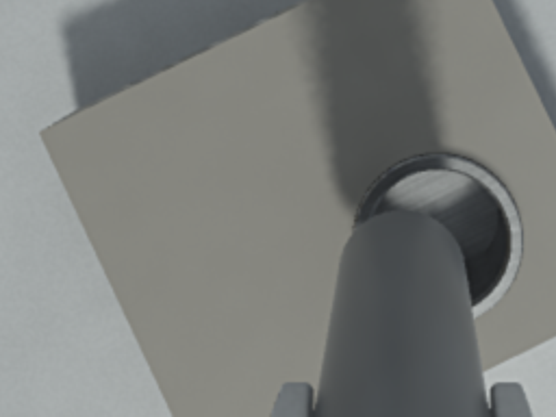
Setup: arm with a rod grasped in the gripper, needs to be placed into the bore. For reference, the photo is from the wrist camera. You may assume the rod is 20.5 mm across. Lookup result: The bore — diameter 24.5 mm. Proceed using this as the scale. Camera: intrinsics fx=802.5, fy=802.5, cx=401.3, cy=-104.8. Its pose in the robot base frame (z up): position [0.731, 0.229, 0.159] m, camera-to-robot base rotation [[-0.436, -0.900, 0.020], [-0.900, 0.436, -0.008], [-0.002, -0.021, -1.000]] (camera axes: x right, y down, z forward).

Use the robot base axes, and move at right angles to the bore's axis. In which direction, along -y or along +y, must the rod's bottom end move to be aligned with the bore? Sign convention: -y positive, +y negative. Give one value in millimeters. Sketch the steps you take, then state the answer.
Move right ≈ 6.4 mm, along [-0.39, -0.92, 0.00]
Move farther from the camera ≈ -0.2 mm, along [-0.92, 0.39, 0.00]
y: 6.4 × -0.92 + -0.2 × 0.39 = -6.0 mm
Final answer: +6.0
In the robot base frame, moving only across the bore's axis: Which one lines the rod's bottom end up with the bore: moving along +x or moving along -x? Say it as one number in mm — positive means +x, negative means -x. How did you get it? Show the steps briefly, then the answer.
Move right ≈ 6.4 mm, along [-0.39, -0.92, 0.00]
Move farther from the camera ≈ -0.2 mm, along [-0.92, 0.39, 0.00]
x: 6.4 × -0.39 + -0.2 × -0.92 = -2.3 mm
Final answer: -2.3
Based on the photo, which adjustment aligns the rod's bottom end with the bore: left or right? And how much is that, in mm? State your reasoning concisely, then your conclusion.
Leading end at (401, 273), bore at (438, 241)
Gap along the axis ≈ 11.2 mm
Pushed straight in, it lands at (401, 244)
Its miss has a component of 36.4 px left
Scale that way ≈ 5.72 px/mm
Offset = 36.4 / 5.72 = 6.4 mm
Final answer: right, 6.4 mm
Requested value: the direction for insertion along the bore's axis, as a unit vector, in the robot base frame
[0.00, 0.00, -1.00]
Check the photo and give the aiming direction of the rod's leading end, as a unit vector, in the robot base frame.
[0.02, -0.01, -1.00]
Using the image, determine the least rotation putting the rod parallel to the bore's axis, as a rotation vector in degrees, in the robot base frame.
[0, 1, 0]
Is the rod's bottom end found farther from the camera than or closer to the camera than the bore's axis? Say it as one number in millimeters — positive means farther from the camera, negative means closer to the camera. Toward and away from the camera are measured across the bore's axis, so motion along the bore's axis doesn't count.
+0.2
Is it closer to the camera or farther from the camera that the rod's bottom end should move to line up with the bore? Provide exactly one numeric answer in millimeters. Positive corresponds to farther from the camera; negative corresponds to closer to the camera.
-0.2
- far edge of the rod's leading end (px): (405, 337)
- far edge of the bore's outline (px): (441, 311)
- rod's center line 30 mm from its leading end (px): (401, 388)
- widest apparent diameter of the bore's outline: 141 px
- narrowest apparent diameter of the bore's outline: 138 px
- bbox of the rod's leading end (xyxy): [338, 210, 465, 337]
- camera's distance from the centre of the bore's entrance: 15.3 cm
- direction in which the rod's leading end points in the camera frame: [0.00, 0.00, 1.00]
